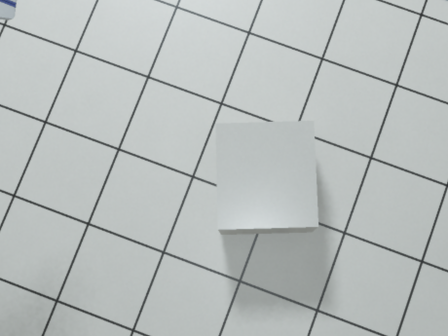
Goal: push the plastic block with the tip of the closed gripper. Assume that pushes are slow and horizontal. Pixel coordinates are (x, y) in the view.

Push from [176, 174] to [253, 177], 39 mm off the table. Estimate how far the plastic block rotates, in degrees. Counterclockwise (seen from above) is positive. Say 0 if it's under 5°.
0
